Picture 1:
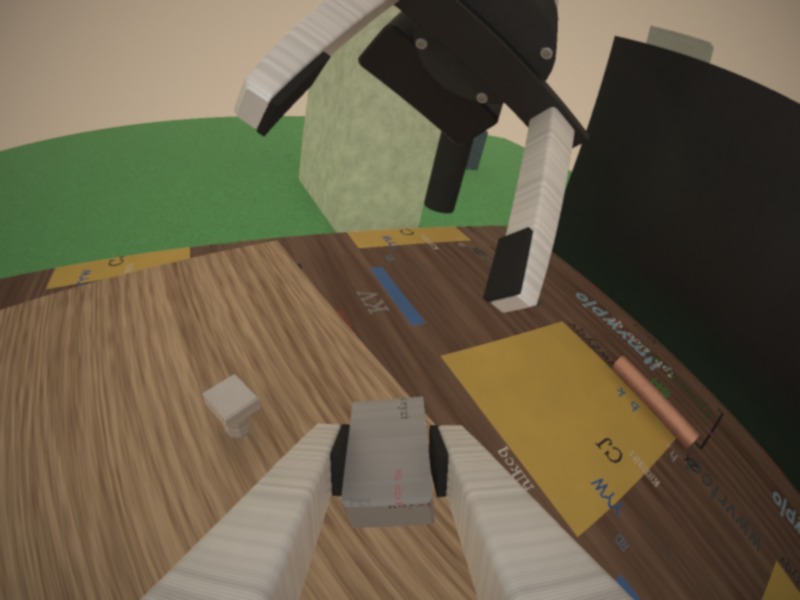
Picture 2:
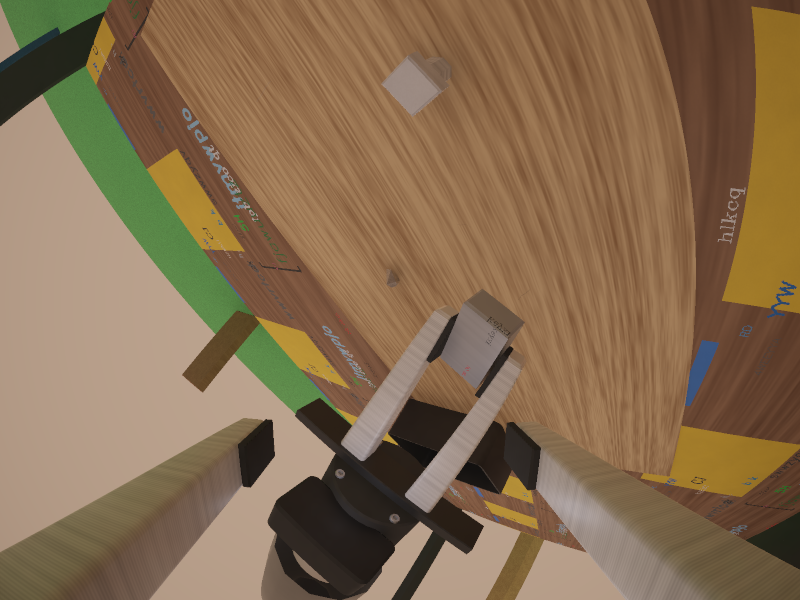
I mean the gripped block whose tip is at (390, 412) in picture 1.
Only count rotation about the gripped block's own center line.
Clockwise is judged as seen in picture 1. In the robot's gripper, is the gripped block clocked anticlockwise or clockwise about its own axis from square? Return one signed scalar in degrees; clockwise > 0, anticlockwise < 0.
-7
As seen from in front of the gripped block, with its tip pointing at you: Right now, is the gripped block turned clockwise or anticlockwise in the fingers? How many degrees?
clockwise, 7°
